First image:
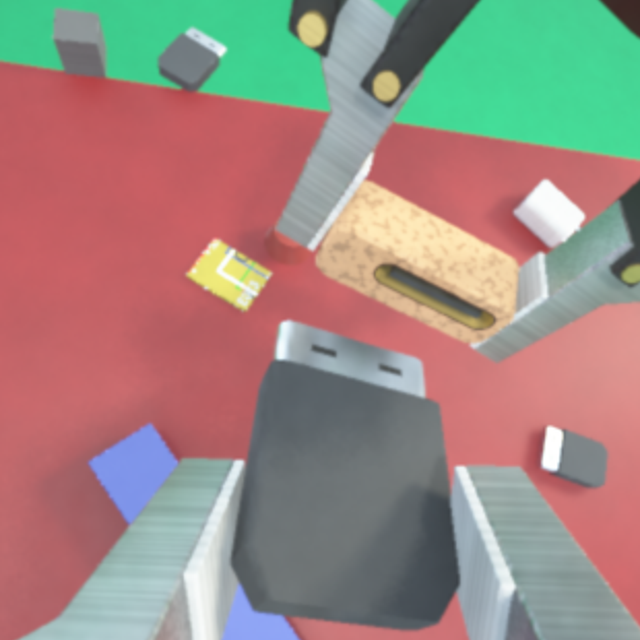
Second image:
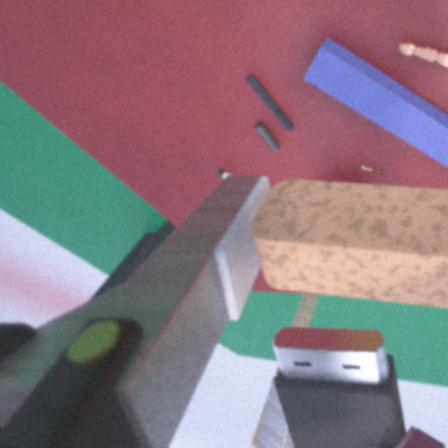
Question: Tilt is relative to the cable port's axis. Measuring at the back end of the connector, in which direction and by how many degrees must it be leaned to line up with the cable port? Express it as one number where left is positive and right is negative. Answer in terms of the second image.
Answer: +6°
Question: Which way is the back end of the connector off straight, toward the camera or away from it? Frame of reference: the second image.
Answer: Toward the camera, by 14°.
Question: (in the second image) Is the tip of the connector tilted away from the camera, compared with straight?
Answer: Yes
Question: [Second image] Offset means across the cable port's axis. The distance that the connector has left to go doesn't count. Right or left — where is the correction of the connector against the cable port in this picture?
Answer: Right
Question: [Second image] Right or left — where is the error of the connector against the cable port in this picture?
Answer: Left
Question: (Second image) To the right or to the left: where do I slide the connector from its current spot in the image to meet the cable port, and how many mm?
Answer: To the right, 18.1 mm
